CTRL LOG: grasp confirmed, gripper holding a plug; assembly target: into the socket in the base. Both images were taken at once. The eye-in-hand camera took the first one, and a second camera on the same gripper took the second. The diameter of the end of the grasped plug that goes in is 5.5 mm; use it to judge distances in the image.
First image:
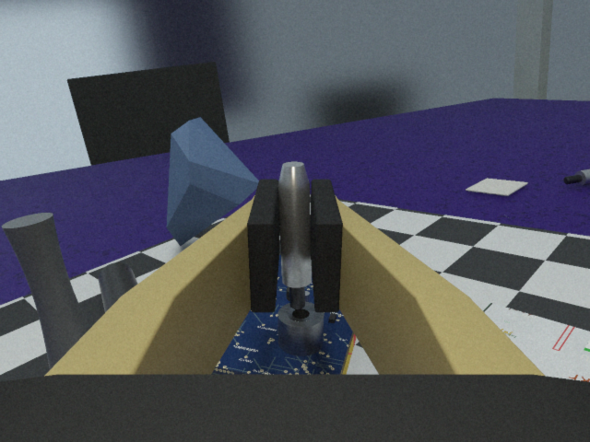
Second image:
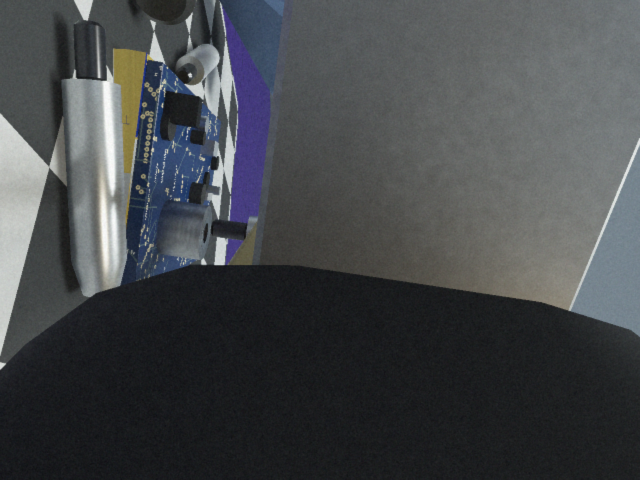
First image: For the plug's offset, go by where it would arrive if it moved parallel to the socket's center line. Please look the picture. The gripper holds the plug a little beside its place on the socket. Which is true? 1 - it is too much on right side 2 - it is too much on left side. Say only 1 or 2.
2
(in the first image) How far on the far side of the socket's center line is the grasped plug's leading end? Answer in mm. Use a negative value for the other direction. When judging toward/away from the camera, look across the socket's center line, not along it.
2.3
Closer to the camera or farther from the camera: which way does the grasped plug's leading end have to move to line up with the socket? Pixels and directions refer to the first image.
Closer
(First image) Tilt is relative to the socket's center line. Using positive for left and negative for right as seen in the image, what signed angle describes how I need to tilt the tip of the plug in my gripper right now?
1.7°
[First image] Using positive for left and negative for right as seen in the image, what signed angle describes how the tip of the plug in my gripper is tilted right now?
-1.7°
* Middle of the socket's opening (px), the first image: [300, 313]
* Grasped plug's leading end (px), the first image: [297, 307]
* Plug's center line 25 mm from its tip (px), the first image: [295, 244]
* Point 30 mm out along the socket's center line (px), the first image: [301, 237]
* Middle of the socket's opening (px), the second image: [205, 233]
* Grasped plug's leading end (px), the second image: [212, 227]
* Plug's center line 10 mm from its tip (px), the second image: [244, 231]
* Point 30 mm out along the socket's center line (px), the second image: [304, 248]
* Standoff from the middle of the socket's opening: 1.4 mm
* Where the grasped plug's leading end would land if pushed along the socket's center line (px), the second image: [207, 226]
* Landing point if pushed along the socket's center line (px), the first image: [297, 310]
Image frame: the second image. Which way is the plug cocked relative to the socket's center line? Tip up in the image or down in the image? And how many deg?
1.5 degrees down
